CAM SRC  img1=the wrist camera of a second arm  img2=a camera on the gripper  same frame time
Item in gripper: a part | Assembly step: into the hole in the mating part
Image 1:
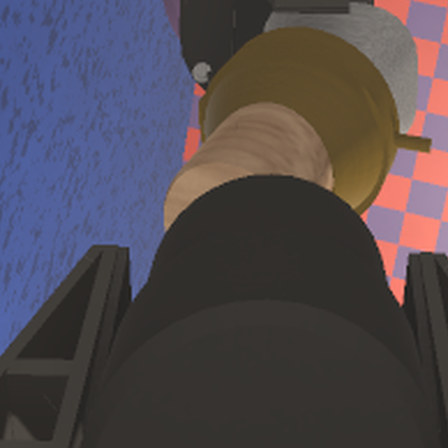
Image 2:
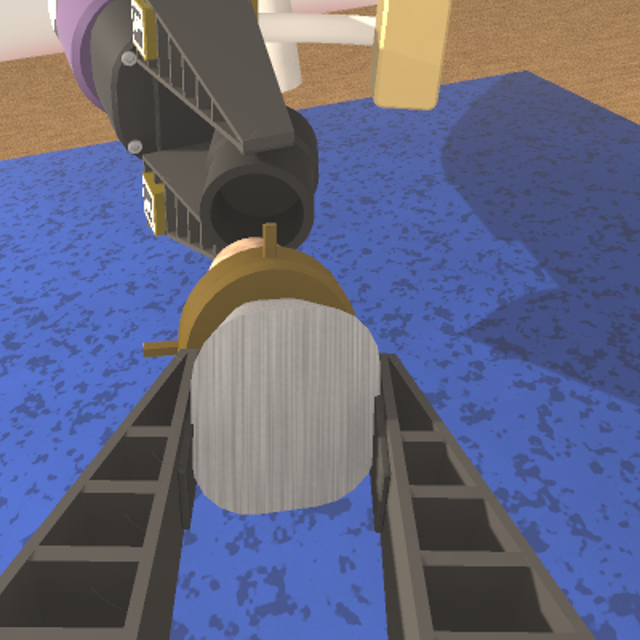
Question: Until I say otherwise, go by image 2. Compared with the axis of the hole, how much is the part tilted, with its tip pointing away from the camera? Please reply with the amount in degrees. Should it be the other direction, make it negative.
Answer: +20

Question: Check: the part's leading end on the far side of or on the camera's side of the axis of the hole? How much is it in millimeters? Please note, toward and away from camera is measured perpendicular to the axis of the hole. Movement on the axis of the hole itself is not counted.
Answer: Far side, 6.1 mm

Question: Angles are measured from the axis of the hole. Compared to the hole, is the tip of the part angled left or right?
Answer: Left.

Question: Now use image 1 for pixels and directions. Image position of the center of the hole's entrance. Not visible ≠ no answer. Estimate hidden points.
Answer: [267, 294]

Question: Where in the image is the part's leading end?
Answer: [228, 230]

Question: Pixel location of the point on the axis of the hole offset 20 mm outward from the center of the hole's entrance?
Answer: [270, 227]

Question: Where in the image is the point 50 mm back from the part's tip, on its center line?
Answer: [329, 85]

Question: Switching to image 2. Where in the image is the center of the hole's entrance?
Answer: [257, 214]

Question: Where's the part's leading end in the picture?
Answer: [251, 280]

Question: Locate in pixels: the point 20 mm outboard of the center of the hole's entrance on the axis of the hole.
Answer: [251, 263]

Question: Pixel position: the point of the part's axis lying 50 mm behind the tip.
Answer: [282, 389]

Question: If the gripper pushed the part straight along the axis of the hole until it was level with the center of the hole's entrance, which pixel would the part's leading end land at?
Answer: [257, 233]

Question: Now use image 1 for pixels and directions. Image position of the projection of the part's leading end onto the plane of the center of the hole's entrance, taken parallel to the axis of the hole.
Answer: [219, 293]
